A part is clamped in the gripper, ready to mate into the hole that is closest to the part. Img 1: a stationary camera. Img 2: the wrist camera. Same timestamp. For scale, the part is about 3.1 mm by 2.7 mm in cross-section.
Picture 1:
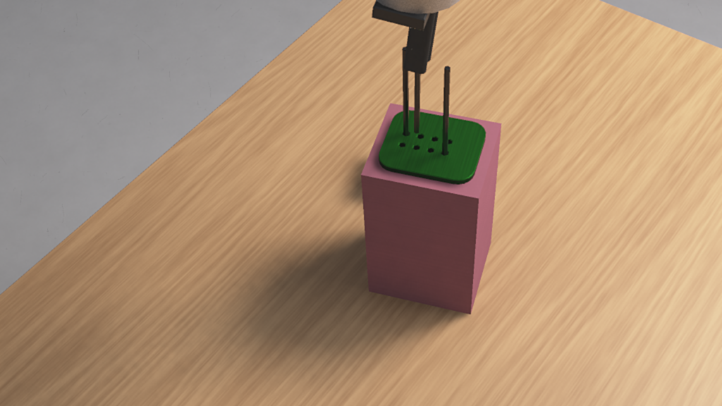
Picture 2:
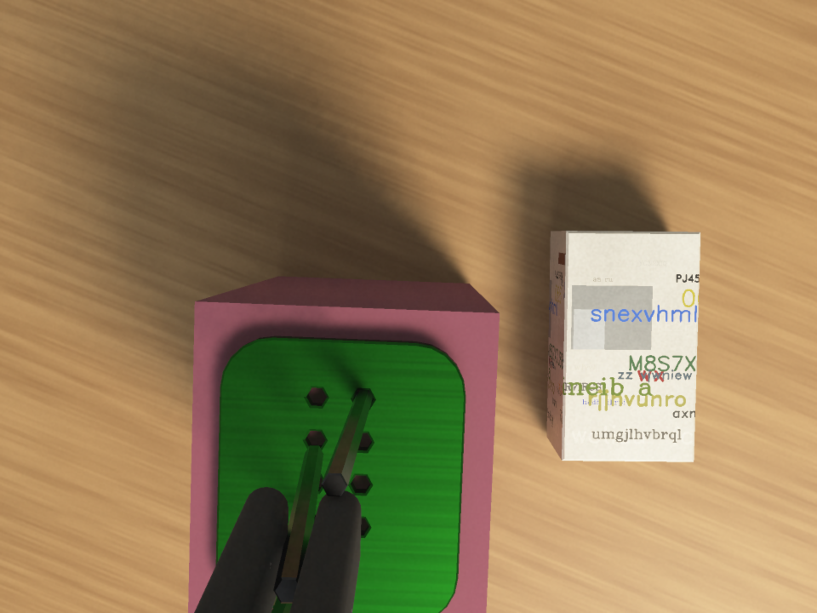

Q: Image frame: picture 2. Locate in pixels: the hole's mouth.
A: [315, 440]
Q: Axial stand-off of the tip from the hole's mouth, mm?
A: 10.2 mm
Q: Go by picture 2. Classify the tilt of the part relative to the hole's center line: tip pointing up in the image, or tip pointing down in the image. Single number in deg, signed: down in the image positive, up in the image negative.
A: 0.0
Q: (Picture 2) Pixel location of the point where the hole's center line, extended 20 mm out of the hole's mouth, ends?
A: [301, 467]
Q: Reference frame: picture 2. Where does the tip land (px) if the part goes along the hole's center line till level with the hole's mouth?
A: [320, 440]
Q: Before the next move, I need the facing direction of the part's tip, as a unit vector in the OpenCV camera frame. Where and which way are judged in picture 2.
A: [-0.05, -0.07, 1.00]
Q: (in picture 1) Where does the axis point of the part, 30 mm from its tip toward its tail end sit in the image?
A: [417, 86]
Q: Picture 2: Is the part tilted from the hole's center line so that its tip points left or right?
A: left
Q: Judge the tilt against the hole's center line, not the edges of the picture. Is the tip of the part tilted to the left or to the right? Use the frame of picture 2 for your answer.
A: The tip is tilted to the left.
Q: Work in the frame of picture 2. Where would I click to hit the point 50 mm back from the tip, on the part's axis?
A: [295, 552]
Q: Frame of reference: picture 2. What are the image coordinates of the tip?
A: [314, 453]
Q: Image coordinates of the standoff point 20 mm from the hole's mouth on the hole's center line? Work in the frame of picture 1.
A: [416, 119]
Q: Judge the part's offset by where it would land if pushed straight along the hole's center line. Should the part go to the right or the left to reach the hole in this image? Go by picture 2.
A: The left
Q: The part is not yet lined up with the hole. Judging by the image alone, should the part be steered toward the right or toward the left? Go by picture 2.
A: Toward the left
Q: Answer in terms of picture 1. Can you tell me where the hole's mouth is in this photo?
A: [416, 147]
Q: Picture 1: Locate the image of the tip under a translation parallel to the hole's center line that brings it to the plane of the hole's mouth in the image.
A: [416, 145]
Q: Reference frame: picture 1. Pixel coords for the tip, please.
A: [416, 131]
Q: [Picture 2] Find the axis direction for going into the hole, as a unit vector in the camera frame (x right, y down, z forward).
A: [0.01, -0.07, 1.00]
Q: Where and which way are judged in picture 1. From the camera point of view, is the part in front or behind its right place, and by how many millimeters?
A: Behind, 0.9 mm
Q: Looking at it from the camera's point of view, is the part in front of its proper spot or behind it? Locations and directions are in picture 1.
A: behind
